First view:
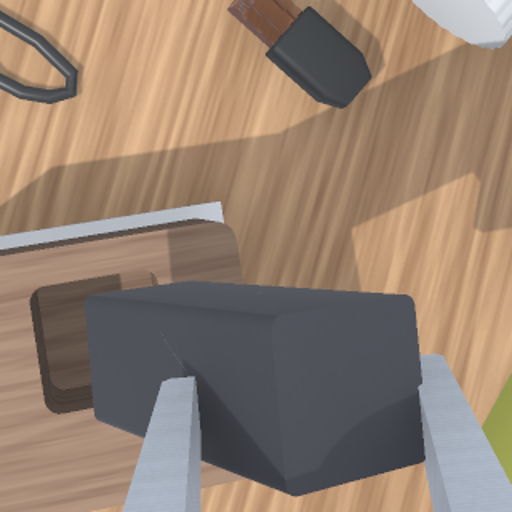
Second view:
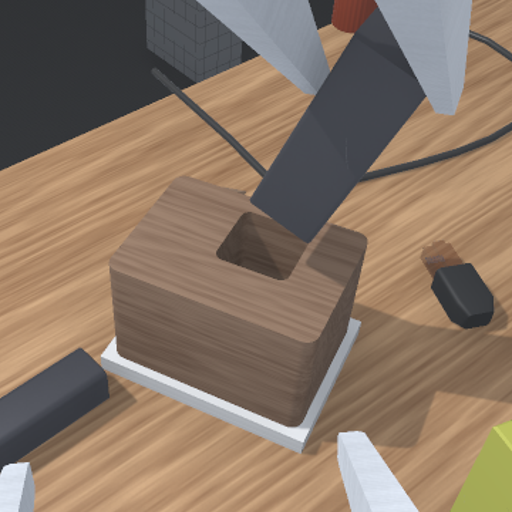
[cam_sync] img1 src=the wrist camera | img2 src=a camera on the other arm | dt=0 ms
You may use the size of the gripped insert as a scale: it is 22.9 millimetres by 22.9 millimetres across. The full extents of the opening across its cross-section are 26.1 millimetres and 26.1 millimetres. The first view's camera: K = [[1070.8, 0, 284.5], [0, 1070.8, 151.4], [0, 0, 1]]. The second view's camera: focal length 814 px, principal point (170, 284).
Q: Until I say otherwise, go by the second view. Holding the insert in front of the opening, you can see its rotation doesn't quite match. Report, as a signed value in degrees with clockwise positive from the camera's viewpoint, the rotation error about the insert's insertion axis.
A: +4 degrees
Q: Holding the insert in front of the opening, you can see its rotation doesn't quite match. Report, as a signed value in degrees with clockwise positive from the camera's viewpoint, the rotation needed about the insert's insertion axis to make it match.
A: -4 degrees
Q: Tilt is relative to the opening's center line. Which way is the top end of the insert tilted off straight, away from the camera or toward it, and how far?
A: Toward the camera, 8 degrees
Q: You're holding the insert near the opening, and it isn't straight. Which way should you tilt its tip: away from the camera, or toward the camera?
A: toward
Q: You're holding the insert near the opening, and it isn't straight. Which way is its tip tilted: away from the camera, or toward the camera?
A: away
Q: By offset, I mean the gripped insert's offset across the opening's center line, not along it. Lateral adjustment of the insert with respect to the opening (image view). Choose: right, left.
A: Left
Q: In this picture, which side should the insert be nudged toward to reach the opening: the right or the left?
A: It should be nudged toward the left.
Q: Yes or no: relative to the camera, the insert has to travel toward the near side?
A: No
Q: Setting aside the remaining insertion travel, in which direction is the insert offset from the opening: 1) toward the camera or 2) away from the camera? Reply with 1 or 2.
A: 1
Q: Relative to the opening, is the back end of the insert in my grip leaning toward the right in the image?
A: Yes
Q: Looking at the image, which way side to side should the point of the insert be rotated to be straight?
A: Right
